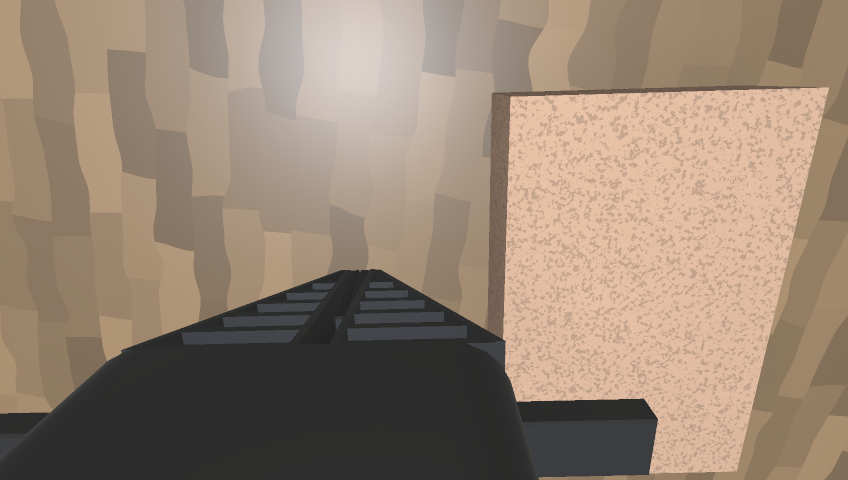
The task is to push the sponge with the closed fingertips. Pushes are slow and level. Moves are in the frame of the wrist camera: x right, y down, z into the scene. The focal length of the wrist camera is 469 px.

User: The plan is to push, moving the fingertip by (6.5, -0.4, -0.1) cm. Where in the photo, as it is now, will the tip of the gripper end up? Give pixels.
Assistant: (591, 281)

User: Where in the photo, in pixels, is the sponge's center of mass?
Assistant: (616, 286)

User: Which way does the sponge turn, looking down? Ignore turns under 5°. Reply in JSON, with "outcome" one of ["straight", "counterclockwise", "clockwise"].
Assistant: {"outcome": "straight"}

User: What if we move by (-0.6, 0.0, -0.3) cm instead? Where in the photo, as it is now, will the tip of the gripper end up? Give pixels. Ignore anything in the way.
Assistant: (339, 295)

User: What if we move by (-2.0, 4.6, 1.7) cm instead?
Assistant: (307, 429)

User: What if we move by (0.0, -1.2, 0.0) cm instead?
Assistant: (362, 252)

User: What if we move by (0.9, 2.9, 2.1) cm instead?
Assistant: (396, 375)
